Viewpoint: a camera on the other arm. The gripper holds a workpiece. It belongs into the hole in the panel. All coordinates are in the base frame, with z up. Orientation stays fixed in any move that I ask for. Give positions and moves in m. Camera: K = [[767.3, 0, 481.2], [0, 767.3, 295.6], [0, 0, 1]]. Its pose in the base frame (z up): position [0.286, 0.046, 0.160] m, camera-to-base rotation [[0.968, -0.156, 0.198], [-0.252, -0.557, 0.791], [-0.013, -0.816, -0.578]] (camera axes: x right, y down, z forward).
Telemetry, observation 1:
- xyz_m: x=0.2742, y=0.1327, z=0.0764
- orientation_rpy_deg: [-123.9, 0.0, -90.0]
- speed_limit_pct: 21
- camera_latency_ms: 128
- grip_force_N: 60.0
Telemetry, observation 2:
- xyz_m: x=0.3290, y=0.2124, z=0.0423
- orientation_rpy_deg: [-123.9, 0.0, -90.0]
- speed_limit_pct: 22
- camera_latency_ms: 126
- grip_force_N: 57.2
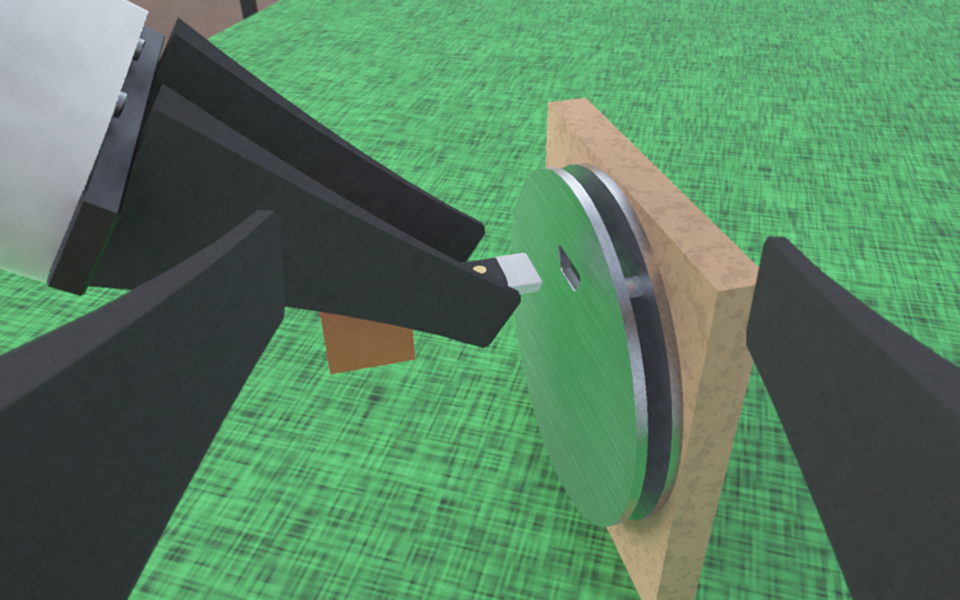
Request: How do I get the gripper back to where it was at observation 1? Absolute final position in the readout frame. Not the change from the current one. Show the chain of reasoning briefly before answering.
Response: Now at x=0.3290, y=0.2124, z=0.0423
Move by x=-0.0548, y=-0.0797, z=0.0341
x: 0.3290 - 0.0548 = 0.2742
y: 0.2124 - 0.0797 = 0.1327
z: 0.0423 + 0.0341 = 0.0764
=> x=0.2742, y=0.1327, z=0.0764
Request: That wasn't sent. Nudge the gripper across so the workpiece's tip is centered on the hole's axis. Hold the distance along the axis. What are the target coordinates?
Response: x=0.3290, y=0.2099, z=0.0436
